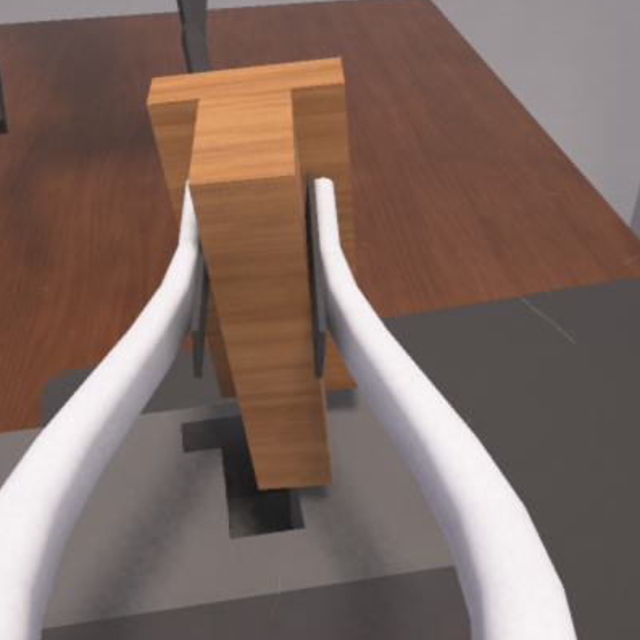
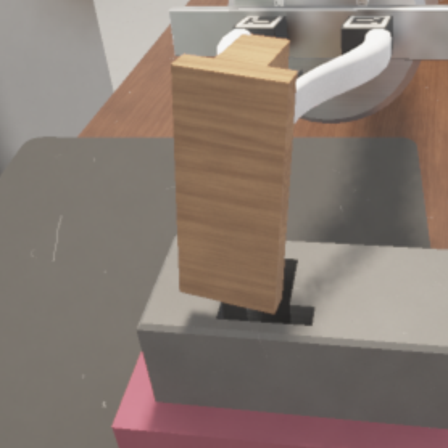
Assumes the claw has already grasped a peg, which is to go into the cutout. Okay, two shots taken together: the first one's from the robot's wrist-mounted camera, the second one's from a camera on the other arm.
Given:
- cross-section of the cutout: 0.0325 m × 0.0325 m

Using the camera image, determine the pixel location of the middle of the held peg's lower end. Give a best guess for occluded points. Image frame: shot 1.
[293, 420]

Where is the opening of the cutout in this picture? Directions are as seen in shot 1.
[258, 469]

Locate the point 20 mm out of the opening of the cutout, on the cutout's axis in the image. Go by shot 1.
[252, 404]

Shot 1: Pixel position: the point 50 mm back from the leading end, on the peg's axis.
[265, 248]

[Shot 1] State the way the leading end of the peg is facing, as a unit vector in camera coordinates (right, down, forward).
[0.12, 0.76, 0.63]

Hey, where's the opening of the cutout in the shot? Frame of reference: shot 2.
[271, 288]

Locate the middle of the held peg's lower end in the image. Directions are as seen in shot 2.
[242, 274]

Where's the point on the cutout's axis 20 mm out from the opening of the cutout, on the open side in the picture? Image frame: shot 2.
[267, 244]

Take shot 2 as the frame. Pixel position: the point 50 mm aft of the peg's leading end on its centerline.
[246, 141]

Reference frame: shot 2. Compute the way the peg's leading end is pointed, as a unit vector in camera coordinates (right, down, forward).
[-0.05, 0.83, 0.55]

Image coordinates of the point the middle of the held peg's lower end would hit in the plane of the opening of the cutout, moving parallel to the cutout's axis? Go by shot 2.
[244, 294]

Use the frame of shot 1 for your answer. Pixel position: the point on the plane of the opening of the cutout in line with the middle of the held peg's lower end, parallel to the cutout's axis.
[294, 450]

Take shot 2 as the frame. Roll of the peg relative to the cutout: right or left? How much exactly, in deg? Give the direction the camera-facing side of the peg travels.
Left, 8°

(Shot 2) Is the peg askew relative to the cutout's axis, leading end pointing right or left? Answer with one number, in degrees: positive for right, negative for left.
-6

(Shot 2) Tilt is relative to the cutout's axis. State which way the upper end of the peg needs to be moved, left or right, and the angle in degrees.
Left, 6 degrees

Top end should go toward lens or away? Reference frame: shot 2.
toward

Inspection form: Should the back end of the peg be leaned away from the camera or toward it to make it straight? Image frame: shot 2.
The back end should be leaned 5° toward the camera.

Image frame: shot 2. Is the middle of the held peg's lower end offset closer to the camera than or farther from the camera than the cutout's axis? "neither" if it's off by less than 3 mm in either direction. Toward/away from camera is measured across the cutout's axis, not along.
neither

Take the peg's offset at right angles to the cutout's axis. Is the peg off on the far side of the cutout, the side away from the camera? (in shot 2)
No

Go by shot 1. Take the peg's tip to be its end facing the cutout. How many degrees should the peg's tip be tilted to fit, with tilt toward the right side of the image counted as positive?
-4°
